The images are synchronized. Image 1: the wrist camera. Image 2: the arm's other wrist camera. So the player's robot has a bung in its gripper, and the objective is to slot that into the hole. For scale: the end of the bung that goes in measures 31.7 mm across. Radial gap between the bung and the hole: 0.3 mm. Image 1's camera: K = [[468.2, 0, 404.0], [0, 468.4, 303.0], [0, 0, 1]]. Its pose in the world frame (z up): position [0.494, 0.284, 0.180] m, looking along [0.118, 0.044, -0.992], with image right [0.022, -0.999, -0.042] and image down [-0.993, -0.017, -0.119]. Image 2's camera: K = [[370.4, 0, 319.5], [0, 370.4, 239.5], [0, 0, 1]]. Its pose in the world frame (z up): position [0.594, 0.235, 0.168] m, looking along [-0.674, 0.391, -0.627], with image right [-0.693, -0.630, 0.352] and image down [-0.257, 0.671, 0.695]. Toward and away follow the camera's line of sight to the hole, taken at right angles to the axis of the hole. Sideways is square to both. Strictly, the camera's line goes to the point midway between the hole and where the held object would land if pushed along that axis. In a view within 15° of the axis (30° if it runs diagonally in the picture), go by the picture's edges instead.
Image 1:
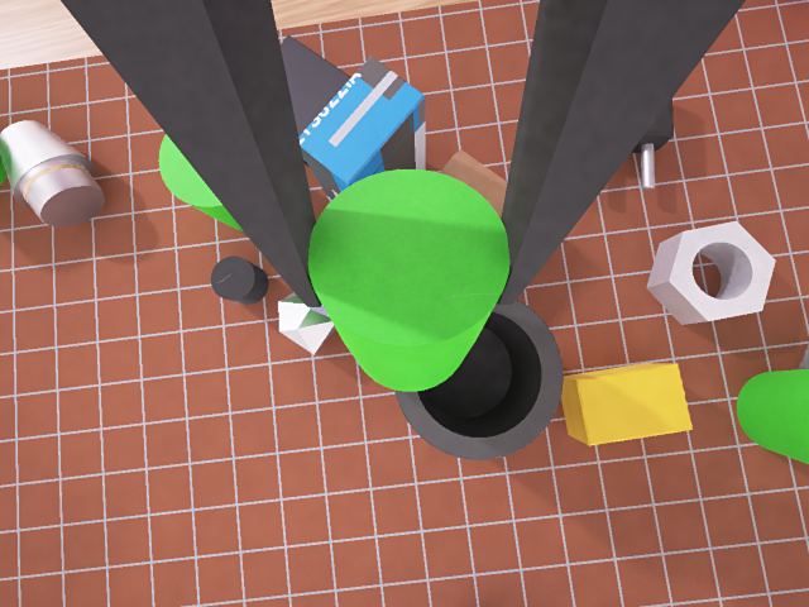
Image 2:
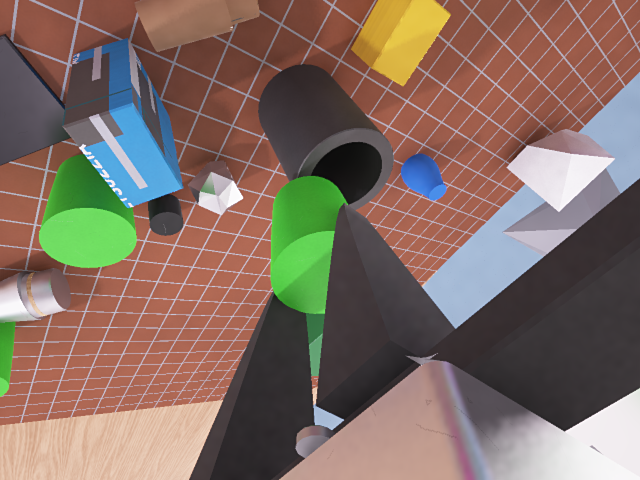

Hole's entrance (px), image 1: (477, 372)
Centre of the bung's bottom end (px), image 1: (409, 334)
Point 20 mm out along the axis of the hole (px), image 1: (488, 375)
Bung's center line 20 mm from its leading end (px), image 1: (409, 301)
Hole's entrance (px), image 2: (346, 176)
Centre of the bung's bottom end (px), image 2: (308, 208)
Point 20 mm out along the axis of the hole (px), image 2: (367, 208)
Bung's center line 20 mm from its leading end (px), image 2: (315, 237)
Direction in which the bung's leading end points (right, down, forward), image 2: [-0.15, -0.58, 0.80]
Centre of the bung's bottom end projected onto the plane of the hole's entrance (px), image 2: (304, 199)
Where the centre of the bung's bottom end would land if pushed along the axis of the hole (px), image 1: (410, 335)
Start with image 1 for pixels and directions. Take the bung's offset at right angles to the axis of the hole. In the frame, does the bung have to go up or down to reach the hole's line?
It has to go down in the frame.
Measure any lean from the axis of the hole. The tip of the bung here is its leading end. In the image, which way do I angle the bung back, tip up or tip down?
Tip up
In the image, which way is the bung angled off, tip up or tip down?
Tip down
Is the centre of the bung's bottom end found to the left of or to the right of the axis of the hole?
Left
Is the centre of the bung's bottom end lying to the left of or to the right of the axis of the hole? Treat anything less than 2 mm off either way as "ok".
Left
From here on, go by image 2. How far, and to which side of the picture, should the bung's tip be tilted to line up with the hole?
6° to the left
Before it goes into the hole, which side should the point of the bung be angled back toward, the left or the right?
It should be angled back toward the left.
